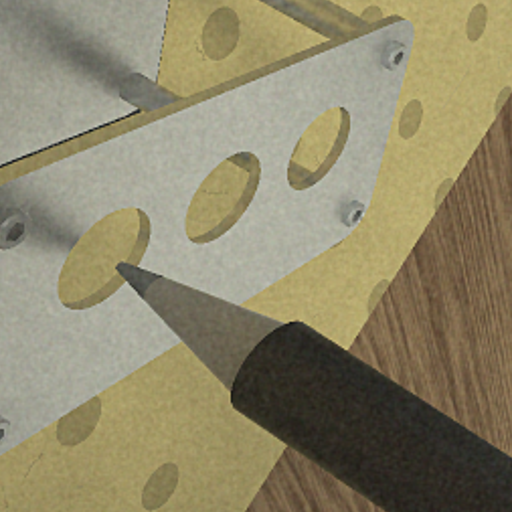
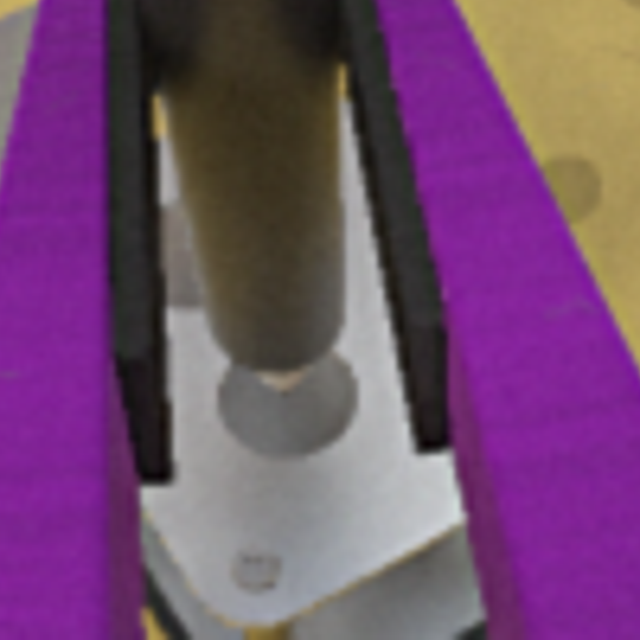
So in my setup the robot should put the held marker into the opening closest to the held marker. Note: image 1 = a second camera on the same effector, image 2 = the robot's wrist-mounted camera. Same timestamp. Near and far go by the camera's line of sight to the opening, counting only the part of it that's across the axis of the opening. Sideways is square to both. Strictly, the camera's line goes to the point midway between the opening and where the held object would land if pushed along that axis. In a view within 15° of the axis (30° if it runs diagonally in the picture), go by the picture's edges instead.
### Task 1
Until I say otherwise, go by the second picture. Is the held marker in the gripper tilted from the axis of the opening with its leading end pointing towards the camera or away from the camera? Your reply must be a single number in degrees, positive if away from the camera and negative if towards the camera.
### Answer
6
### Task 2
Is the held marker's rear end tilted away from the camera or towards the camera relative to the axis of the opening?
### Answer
towards
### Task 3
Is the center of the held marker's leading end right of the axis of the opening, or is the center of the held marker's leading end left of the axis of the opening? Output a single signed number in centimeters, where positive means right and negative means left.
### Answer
-0.02
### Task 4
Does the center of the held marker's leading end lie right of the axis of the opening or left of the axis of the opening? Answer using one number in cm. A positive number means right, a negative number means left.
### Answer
-0.02
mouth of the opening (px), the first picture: (105, 258)
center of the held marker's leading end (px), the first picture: (120, 265)
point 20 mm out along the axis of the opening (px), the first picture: (250, 344)
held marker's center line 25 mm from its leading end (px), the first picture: (288, 378)
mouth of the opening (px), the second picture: (288, 396)
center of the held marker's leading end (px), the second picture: (285, 390)
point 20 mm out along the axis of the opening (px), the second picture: (277, 308)
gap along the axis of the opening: 0.20 cm
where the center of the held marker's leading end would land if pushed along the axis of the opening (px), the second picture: (286, 398)
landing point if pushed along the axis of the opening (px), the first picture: (105, 257)
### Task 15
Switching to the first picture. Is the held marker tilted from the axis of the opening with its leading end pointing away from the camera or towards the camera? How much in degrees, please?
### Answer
5 degrees away
